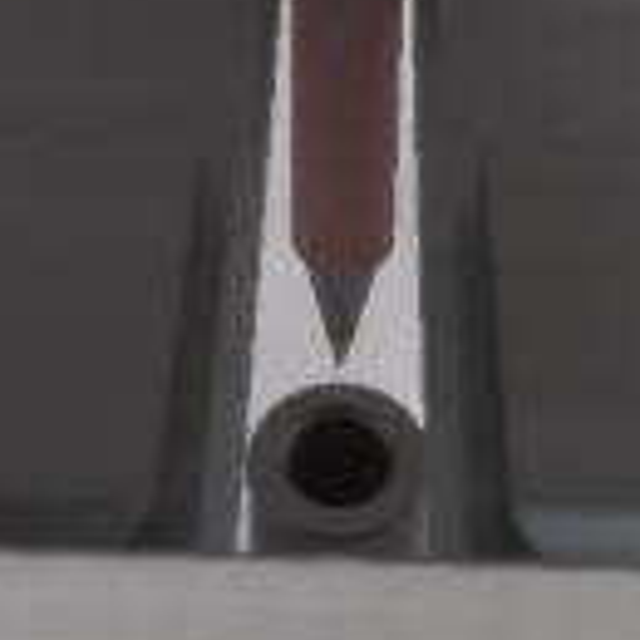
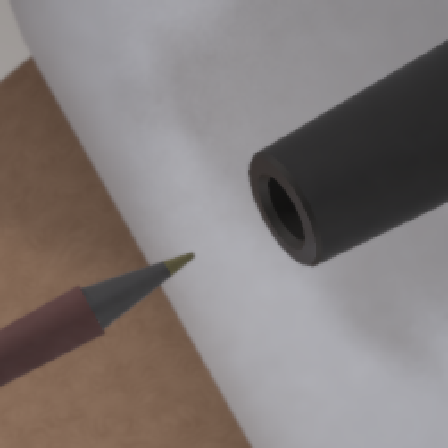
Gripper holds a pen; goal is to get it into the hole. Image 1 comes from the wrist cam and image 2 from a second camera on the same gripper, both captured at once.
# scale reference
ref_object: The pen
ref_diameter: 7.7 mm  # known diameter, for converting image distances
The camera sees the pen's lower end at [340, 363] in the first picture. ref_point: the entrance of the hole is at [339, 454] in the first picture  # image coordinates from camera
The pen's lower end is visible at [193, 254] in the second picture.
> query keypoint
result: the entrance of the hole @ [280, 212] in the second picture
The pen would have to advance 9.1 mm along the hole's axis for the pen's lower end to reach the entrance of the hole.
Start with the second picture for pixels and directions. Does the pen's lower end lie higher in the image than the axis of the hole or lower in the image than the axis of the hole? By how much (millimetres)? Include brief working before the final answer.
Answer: Leading end at [193, 254], hole at [280, 212]
Gap along the axis ≈ 9.1 mm
Pushed straight in, it lands at [276, 210]
Its miss has a component of 3.8 px toward the top of the picture
Scale that way ≈ 8.5 px/mm
Offset = 3.8 / 8.5 = 0.4 mm
So: 0.4 mm higher
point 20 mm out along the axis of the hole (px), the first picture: [342, 271]
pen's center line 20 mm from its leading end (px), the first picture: [344, 166]
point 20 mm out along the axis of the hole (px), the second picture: [110, 303]
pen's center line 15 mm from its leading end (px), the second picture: [79, 316]
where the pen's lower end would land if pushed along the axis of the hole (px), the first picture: [338, 443]
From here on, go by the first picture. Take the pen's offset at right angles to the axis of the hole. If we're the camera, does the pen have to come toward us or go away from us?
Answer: toward us
